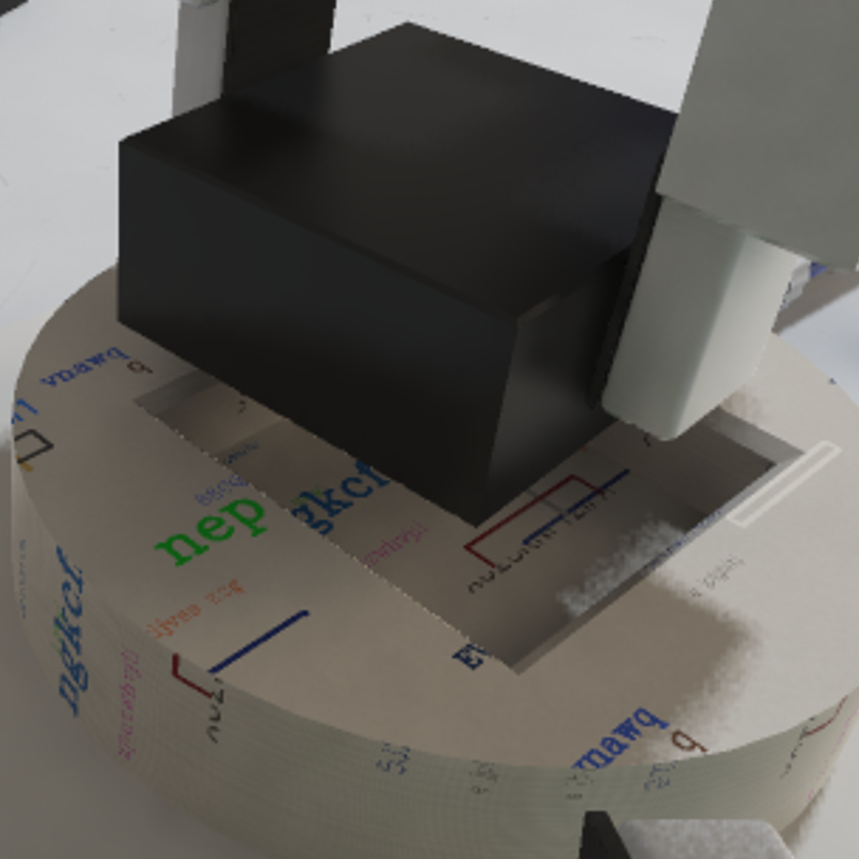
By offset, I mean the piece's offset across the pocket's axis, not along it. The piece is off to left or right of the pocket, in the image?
Left
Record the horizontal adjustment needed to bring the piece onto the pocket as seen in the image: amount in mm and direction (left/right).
8 mm right
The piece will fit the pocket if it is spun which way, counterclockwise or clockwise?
clockwise
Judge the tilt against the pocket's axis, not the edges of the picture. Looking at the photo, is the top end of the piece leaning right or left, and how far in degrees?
Left, 2°
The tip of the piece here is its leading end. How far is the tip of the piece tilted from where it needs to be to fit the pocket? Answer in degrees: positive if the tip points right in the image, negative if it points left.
+2°
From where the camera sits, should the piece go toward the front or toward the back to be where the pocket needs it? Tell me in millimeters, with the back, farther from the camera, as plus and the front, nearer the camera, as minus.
-6 mm
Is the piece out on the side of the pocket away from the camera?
Yes
